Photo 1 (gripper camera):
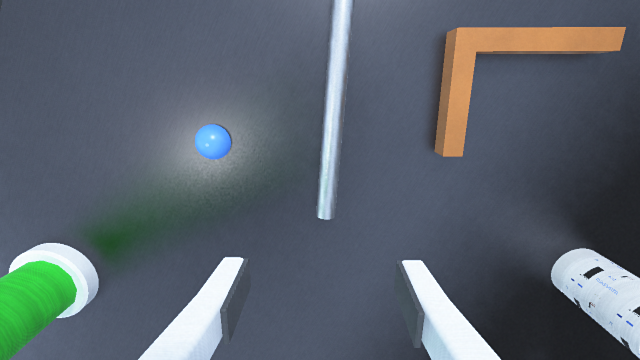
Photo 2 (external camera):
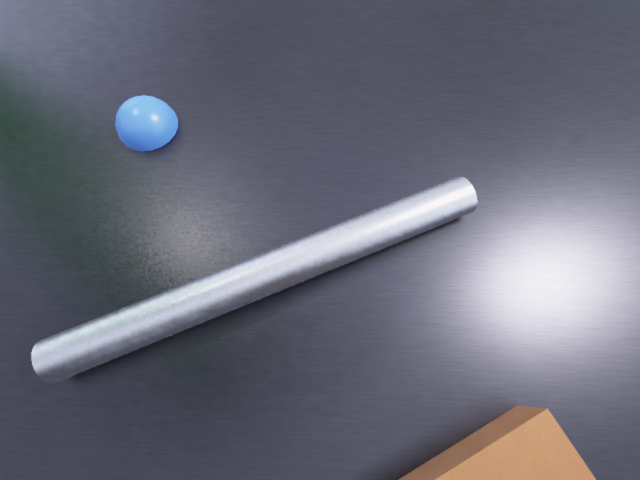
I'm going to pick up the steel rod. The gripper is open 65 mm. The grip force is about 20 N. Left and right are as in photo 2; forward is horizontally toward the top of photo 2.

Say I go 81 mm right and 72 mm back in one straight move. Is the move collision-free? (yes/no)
yes
